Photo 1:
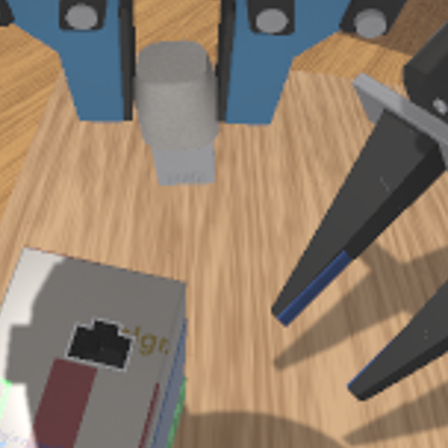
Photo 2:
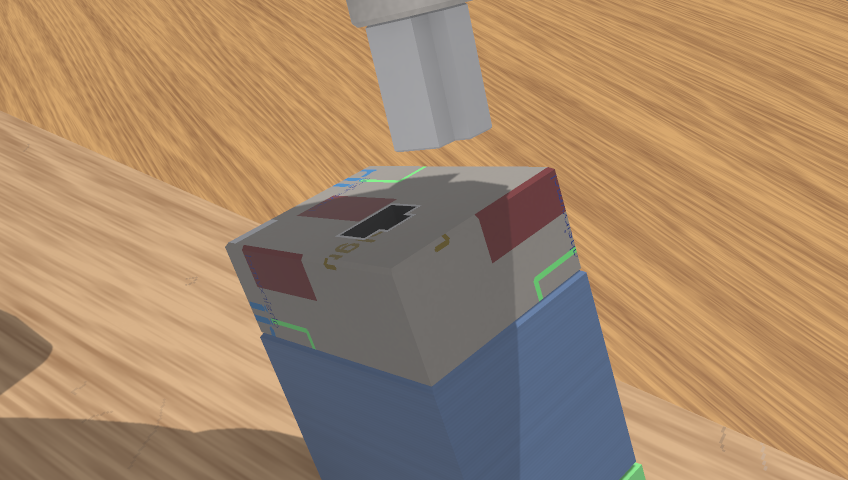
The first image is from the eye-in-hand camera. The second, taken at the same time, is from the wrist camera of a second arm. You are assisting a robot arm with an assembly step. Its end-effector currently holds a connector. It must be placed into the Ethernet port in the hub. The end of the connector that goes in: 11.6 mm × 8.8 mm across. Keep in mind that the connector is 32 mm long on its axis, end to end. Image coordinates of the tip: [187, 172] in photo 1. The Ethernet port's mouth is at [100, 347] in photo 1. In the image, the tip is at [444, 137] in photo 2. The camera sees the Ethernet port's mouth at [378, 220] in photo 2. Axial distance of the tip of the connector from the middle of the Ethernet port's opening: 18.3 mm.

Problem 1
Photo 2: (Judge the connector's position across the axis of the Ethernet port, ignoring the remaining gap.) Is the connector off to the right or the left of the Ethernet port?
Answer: It's off to the right.
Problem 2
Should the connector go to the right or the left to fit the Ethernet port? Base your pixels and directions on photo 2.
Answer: It should go to the left.
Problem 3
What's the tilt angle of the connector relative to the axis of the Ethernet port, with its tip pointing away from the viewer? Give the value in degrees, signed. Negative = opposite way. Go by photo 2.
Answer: -4
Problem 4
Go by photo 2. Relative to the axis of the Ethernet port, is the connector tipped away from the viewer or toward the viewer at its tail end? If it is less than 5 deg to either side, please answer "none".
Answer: none
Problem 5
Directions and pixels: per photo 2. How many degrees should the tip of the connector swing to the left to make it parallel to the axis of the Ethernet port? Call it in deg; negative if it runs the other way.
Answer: -5
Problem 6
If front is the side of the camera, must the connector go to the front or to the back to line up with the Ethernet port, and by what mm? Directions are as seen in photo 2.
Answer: To the back, 34 mm.
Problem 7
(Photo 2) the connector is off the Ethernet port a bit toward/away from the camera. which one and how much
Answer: toward, 34 mm
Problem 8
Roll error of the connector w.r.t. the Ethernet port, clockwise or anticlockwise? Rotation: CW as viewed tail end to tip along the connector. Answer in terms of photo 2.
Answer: Anticlockwise
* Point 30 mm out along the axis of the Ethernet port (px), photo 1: [86, 281]
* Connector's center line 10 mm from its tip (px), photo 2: [426, 56]
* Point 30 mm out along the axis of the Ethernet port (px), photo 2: [317, 49]
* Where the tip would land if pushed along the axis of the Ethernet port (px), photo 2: [485, 269]
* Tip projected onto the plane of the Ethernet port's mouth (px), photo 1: [185, 218]
